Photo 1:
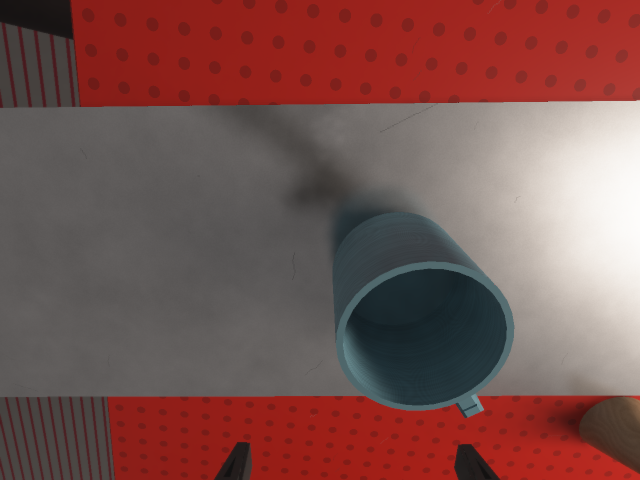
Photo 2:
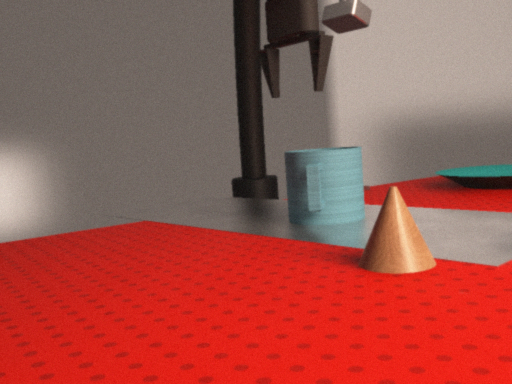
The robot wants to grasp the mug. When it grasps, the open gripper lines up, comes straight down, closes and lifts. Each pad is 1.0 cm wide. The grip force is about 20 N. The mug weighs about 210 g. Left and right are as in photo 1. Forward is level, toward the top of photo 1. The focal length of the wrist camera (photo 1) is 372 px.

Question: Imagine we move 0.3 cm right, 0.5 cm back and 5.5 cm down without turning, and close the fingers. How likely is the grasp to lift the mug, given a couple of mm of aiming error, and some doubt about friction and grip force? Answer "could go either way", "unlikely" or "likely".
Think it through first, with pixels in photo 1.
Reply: Open fingertips: (279, 357) and (421, 358)
Their height above the table: 8.8 cm
Way in: clear.
Between the pads: nothing. They close 1.0 cm short of it.
Answer: unlikely

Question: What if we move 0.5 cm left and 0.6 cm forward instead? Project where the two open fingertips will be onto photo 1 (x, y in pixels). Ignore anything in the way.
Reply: (234, 438) and (442, 440)

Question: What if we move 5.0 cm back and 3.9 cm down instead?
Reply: (273, 458) and (414, 459)

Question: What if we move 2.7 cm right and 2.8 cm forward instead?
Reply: (336, 385) and (559, 387)

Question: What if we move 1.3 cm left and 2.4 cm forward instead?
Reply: (201, 394) and (421, 395)
